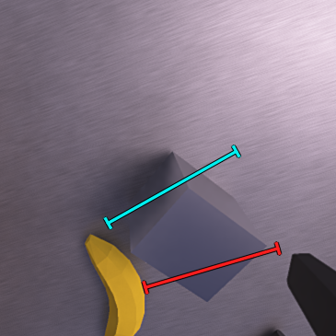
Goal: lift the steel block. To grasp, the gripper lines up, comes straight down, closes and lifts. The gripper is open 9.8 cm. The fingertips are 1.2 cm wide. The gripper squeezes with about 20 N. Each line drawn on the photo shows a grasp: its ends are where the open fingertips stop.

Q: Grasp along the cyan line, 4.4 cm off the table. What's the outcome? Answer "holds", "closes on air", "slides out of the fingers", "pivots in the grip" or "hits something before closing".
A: slides out of the fingers
